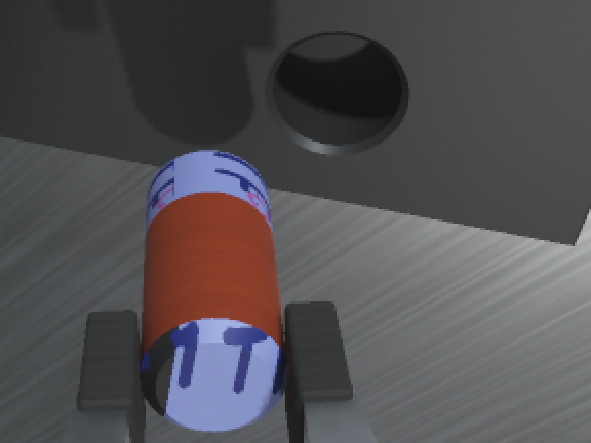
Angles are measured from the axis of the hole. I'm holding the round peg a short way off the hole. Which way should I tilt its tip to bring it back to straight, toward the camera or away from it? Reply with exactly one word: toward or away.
toward

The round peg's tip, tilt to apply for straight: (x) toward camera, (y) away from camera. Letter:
x

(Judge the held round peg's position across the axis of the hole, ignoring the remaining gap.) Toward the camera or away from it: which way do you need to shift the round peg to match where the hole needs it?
Toward

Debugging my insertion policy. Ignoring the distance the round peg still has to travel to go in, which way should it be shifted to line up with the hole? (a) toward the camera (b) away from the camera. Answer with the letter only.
a

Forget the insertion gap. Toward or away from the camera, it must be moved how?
Toward the camera

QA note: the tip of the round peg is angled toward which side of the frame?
Left

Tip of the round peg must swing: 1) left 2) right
2

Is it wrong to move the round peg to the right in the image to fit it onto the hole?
No

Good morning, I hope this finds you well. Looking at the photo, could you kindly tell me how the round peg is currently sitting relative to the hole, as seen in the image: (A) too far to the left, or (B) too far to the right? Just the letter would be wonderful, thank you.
A
